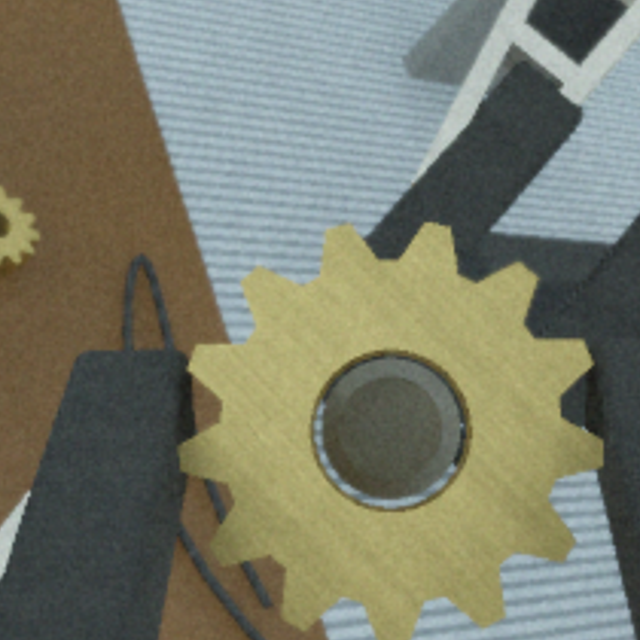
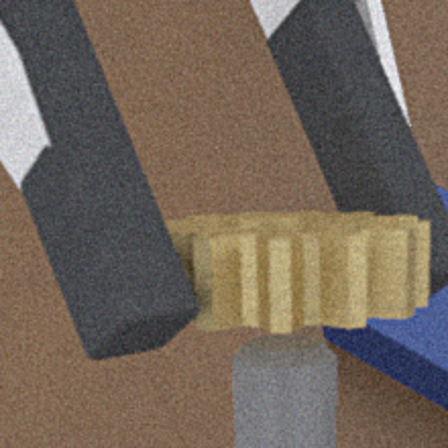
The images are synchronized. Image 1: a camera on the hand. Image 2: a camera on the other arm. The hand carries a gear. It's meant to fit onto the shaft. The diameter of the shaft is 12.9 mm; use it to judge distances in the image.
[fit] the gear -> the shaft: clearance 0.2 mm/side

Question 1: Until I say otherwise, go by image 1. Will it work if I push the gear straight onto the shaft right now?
Yes. It's lined up and straight, so slide it straight on.
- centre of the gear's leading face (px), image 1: (390, 430)
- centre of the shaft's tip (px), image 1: (390, 428)
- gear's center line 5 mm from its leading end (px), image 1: (390, 430)
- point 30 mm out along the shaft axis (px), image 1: (390, 427)
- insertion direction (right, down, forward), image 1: [0.02, 0.14, 0.99]
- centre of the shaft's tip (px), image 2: (283, 342)
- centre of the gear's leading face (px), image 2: (282, 304)
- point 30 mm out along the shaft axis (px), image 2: (279, 77)
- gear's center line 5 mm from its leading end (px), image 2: (281, 262)
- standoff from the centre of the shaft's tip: 5 mm
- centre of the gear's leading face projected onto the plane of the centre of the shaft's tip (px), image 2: (282, 342)
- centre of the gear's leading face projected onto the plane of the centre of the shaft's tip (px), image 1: (390, 430)
